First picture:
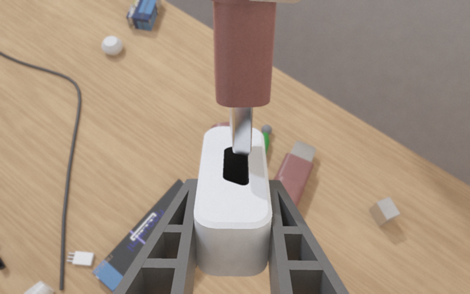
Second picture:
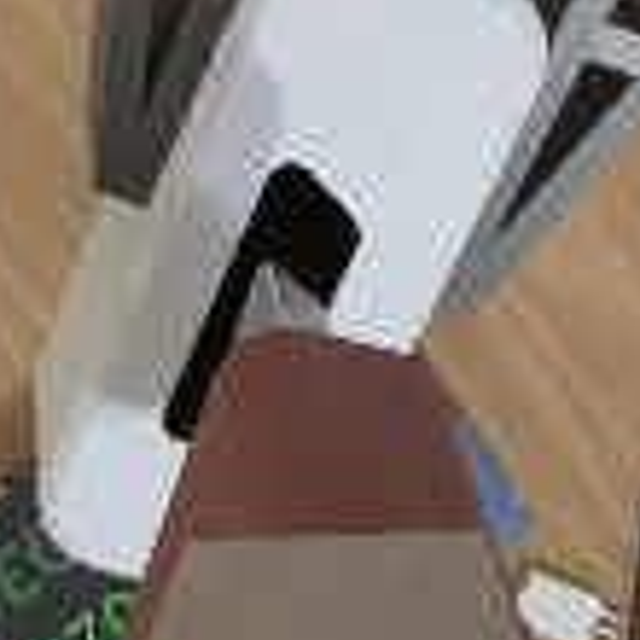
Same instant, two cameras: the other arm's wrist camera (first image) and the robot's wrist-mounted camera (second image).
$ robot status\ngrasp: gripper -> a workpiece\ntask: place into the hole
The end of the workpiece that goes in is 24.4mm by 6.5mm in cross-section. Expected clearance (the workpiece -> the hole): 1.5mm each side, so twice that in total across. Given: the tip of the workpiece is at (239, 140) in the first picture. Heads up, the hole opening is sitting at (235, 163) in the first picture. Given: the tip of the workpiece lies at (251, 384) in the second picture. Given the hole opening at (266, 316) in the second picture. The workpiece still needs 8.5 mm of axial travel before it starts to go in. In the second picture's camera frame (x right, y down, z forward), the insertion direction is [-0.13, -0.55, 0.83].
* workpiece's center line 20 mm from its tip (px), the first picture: (240, 91)
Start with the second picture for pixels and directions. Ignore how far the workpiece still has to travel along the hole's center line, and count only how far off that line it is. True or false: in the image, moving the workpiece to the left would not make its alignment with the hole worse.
False
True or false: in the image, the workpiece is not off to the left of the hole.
False
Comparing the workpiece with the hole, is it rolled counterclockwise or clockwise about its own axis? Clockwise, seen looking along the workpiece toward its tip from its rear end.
counterclockwise
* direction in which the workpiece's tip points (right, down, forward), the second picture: [-0.13, -0.55, 0.83]
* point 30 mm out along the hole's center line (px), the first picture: (237, 89)
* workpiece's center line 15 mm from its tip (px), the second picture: (270, 480)
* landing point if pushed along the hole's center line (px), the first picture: (238, 159)
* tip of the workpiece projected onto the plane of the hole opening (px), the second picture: (242, 335)
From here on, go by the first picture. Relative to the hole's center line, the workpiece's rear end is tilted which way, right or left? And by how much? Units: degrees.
0°
